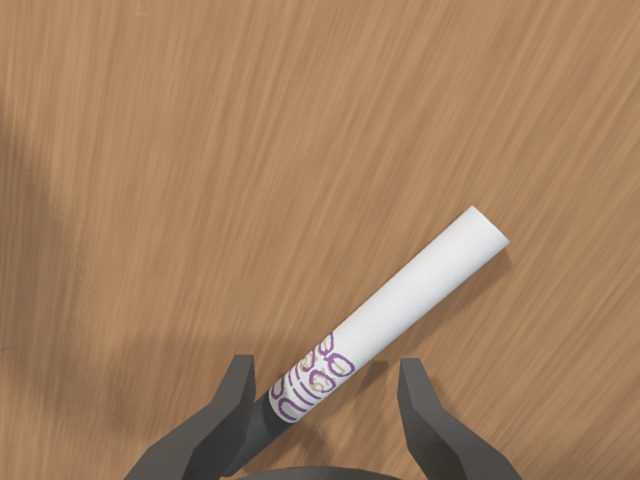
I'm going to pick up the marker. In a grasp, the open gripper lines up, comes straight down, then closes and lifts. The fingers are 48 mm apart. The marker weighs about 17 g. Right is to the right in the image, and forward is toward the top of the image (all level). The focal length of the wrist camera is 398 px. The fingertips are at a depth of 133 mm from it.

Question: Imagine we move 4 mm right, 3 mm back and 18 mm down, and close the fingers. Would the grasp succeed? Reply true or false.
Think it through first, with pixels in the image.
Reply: Open fingertips: (274, 348) and (401, 350)
Their height above the table: 3 mm
Way in: clear.
The fingers overlap it by 13 mm from their tips.
Width at the pads: 35 mm
Once gripped, the pads press on it head-on.
Weight: about 17 g
Center of mass: (337, 357), 1 mm horizontally from the middle of where it's gripped
The pads can hold that.
Answer: true
